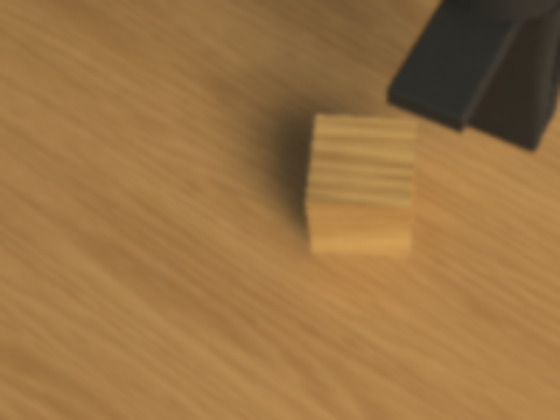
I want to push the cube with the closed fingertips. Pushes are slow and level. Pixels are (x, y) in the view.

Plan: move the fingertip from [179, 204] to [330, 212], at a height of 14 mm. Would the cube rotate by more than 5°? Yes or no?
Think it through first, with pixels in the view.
In the view, it goes mostly right.
The center of mass is at [363, 186].
The push's line passes below the center of mass.
Pushing right, below the center of mass, turns it counterclockwise.
Answer: Yes
